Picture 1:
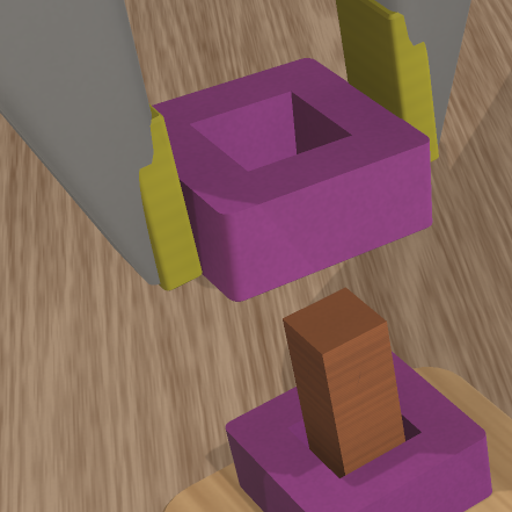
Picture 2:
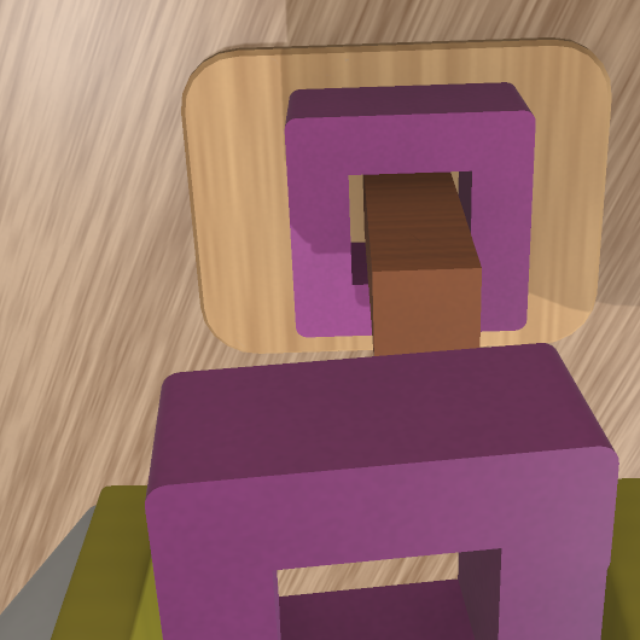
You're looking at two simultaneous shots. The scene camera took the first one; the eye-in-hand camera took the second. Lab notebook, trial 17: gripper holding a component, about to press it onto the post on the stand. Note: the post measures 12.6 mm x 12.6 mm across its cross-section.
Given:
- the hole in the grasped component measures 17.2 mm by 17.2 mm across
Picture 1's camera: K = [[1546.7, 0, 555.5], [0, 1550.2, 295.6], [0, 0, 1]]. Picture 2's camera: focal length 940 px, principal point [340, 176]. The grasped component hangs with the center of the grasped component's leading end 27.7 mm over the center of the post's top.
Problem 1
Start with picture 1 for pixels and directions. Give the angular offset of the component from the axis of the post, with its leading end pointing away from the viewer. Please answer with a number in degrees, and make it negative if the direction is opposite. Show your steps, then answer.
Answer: If it were straight, the component would be seen about 56° from end-on
It's seen about 58° from end-on
Its back end leans 58 - 56 = 2° away from the viewer, so its leading end points toward the viewer
=> -2
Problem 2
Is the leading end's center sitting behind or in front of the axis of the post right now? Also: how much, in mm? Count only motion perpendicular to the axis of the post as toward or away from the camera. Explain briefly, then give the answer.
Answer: Picture 1: leading end at [278, 214], post at [334, 319]
Picture 2: leading end at [366, 515], post at [427, 317]
Let g be the gap along the axis, d the offset away from picture 1's camera, and s the offset to the right in picture 1
s ≈ -5.4 mm
In picture 1 it looks 17.3 mm out along the axis: 0.79 g + 0.61 d + 0.01 s = 17.3
In picture 2 it looks 16.7 mm out along the axis: 0.51 g - 0.71 d + 0.49 s = 16.7
Solving: g = 27.7 mm, d = -7.4 mm
=> In front, 7.4 mm
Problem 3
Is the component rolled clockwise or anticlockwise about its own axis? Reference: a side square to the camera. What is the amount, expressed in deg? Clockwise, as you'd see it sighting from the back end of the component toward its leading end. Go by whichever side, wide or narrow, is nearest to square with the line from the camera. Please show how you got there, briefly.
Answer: Across its leading end, its midline runs from [176, 251] to [374, 178]
Square to the camera, that would run from [163, 224] to [391, 203]
So it's rolled about 28° anticlockwise
=> Anticlockwise, 28 degrees
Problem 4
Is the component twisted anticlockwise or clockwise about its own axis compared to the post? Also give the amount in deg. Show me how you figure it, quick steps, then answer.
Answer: Across its leading end, its midline runs from [176, 251] to [374, 178]
Matched to the post, that would run from [176, 251] to [374, 178]
So it's rolled about 0°
=> 0 degrees
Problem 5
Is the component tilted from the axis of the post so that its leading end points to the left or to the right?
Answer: Left
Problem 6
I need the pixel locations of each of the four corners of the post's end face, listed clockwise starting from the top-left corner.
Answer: [282, 318], [345, 287], [386, 321], [322, 354]
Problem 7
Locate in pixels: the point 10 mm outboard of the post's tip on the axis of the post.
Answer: [325, 272]
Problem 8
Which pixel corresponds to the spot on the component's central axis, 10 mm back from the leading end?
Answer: [273, 156]
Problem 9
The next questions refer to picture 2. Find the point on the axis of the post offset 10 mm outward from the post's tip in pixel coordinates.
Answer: [435, 364]
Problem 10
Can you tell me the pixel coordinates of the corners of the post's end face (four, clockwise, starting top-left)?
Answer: [372, 271], [481, 268], [479, 362], [374, 365]
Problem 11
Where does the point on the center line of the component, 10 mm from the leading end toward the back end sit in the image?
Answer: [381, 600]
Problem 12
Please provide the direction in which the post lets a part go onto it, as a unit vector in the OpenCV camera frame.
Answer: [-0.01, -0.36, 0.93]
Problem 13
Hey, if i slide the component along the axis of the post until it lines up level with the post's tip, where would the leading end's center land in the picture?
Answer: [359, 352]
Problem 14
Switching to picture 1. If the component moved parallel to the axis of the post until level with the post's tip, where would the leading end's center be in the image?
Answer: [306, 354]
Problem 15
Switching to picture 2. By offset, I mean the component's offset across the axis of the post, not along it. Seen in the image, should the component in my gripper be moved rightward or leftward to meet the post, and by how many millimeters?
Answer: Rightward, 8.5 mm
